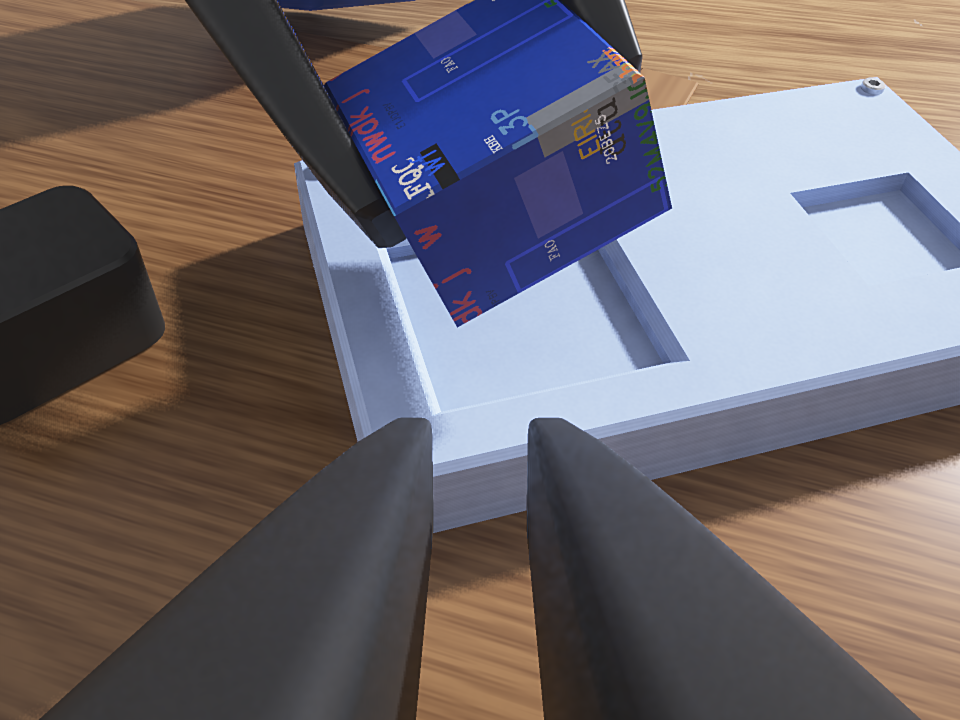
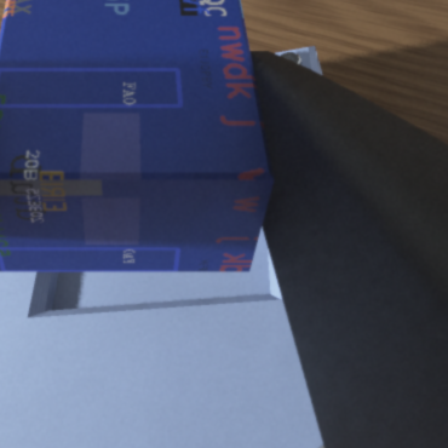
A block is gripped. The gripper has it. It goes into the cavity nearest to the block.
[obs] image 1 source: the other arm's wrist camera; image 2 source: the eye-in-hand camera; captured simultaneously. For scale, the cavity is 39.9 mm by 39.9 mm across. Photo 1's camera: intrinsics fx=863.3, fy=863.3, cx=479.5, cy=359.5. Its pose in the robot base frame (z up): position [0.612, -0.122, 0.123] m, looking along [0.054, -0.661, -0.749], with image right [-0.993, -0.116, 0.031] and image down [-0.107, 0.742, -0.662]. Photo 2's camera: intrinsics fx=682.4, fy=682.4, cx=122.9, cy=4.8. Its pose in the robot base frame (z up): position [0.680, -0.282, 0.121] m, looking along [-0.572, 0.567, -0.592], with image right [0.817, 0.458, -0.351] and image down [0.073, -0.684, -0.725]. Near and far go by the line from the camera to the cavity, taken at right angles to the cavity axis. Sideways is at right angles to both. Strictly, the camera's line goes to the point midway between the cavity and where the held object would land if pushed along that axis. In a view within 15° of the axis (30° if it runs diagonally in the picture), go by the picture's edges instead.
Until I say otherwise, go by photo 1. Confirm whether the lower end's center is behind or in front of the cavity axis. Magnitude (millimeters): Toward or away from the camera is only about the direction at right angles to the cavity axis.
Behind, 4.9 mm

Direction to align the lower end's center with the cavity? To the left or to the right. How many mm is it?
Right, 2.1 mm

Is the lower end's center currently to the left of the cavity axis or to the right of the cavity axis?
Left

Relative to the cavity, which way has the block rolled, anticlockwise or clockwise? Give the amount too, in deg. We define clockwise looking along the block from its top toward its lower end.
Anticlockwise, 5 degrees

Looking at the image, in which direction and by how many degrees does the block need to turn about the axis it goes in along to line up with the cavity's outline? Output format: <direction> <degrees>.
clockwise 5

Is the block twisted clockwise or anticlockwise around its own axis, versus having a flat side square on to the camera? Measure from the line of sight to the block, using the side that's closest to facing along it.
Anticlockwise

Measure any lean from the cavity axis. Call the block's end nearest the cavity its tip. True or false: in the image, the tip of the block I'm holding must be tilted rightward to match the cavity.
False

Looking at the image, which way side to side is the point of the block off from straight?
Right

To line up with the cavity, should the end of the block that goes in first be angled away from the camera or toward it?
toward
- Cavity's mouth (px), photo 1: (521,294)
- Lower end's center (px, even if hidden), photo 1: (517,203)
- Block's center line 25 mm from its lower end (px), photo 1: (467,80)
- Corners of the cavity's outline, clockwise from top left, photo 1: (385,240), (586,207), (673,354), (440,403)
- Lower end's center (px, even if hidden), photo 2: (123,166)
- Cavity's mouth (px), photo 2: (155,193)
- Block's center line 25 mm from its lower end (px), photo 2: (123,66)
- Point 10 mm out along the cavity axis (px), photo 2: (137,161)
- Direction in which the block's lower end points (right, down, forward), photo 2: [0.00, 0.73, 0.68]
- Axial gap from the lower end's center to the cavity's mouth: 15.9 mm
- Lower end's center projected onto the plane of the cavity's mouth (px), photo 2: (154,218)
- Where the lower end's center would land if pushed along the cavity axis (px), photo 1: (511,274)
